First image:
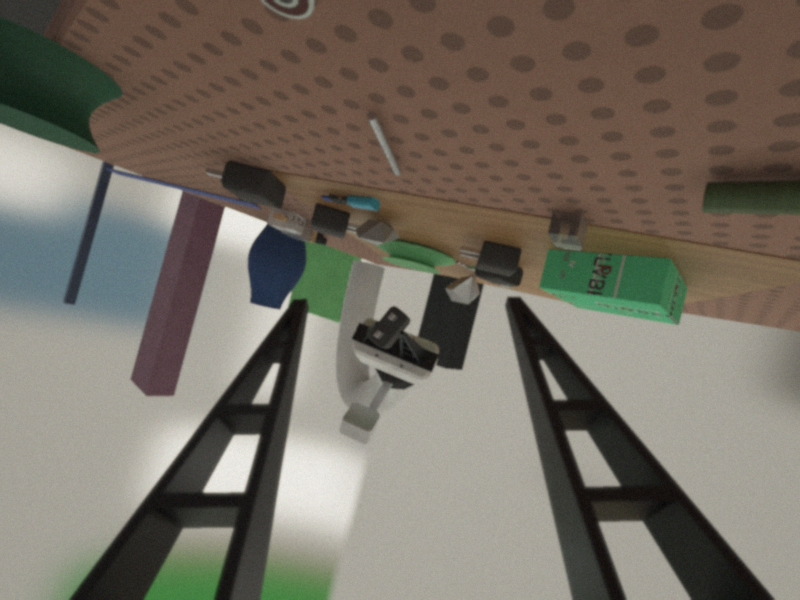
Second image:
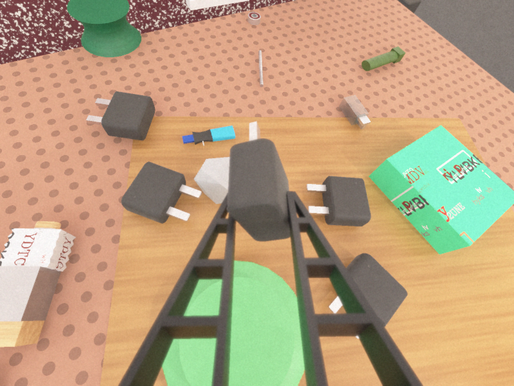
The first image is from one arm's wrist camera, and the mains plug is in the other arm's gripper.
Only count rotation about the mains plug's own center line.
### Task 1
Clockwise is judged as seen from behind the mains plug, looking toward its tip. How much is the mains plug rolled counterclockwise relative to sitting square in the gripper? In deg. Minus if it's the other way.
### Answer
18

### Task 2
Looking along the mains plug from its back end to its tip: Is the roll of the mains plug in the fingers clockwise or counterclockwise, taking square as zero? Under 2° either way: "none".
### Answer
Counterclockwise
